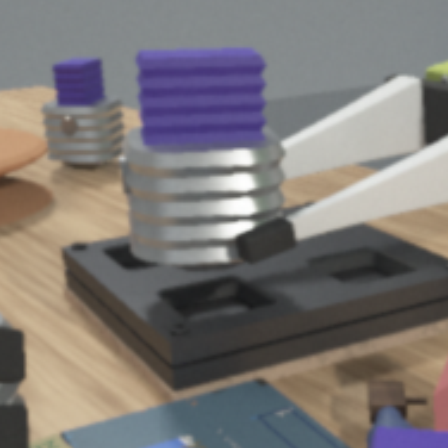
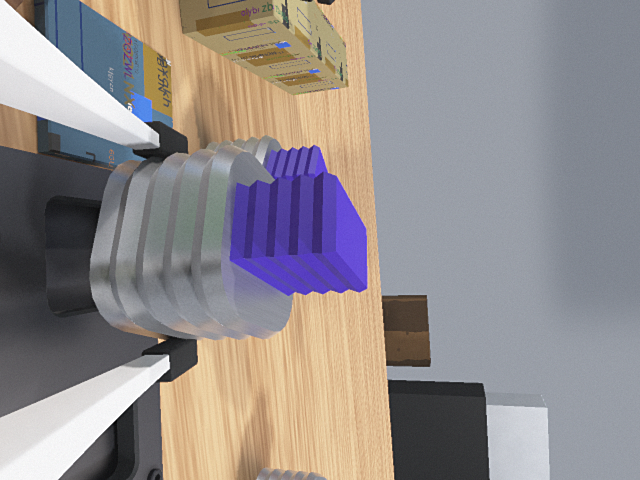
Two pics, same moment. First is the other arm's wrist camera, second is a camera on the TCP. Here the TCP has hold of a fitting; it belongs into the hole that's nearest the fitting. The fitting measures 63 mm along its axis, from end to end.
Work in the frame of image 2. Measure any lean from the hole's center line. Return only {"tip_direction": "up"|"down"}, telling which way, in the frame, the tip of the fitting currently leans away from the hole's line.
{"tip_direction": "down"}
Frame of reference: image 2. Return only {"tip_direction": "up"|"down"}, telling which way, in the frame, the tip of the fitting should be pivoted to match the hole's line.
{"tip_direction": "up"}
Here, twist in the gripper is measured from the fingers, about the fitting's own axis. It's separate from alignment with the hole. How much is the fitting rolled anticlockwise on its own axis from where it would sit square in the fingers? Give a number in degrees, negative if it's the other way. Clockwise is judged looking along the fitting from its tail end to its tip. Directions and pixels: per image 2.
-19
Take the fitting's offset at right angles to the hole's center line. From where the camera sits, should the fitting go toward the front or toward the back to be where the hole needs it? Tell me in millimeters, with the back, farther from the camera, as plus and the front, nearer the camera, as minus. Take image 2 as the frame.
-2.1 mm
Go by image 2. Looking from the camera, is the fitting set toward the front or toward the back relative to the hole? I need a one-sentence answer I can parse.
It is set toward the back.
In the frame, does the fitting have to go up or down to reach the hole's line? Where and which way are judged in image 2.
It has to go up in the frame.
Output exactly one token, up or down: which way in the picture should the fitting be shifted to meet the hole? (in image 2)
up
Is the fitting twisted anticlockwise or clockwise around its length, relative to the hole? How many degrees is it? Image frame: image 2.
19° clockwise
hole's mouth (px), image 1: [215, 296]
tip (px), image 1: [206, 263]
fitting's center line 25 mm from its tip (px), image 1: [203, 185]
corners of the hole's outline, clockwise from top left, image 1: [155, 291], [235, 274], [278, 302], [193, 321]
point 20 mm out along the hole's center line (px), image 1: [212, 236]
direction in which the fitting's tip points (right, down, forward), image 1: [0.00, 0.88, 0.47]
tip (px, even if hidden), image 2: [133, 256]
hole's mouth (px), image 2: [94, 255]
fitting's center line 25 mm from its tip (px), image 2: [213, 249]
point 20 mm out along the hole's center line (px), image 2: [155, 252]
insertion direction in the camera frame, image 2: [-0.96, 0.05, 0.28]
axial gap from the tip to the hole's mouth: 11.4 mm
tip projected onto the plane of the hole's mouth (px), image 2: [99, 258]
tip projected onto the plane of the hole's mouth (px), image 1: [208, 297]
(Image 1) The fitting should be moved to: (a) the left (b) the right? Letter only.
b
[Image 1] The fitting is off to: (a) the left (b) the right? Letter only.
a
